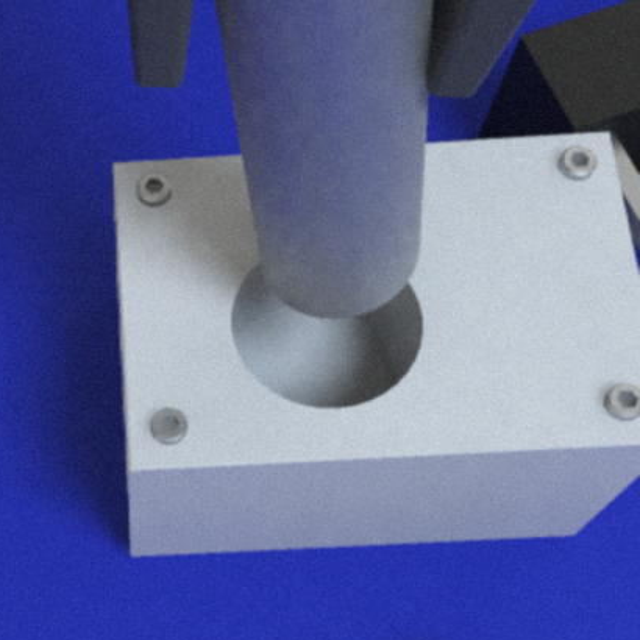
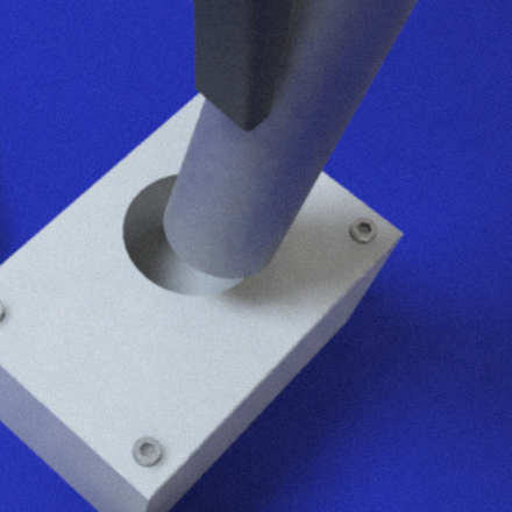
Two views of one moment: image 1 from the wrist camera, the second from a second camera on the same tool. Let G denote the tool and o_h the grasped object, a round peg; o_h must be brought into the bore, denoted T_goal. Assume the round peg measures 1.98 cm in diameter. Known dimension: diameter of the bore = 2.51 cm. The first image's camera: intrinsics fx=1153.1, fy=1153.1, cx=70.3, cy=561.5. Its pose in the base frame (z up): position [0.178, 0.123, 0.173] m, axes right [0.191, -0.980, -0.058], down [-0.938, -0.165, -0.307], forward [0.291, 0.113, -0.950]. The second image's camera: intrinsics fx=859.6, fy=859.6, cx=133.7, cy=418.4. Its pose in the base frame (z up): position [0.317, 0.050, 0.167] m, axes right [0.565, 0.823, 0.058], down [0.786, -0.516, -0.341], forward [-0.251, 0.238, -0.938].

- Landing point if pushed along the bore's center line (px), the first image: (328, 284)
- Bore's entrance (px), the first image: (326, 322)
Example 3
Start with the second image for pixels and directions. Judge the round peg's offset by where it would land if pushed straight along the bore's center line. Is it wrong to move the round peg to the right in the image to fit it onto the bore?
Yes
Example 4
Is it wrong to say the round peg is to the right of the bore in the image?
No
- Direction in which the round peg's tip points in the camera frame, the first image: [0.25, 0.31, 0.92]
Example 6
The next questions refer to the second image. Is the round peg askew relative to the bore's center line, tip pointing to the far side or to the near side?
Near side
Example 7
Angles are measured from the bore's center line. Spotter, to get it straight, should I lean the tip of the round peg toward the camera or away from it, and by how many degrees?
Away from the camera, 9°
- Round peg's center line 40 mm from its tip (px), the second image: (312, 28)
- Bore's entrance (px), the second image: (193, 232)
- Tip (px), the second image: (220, 230)
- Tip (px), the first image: (338, 249)
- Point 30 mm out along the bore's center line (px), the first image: (369, 181)
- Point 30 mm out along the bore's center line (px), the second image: (218, 120)
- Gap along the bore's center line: 0.81 cm
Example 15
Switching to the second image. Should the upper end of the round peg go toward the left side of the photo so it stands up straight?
Yes
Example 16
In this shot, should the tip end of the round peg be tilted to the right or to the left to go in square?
It should be tilted to the right.
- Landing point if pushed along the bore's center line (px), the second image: (213, 255)
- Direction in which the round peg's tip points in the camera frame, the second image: [-0.20, 0.45, 0.87]
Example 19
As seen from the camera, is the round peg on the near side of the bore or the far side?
near
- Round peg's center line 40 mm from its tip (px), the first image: (324, 14)
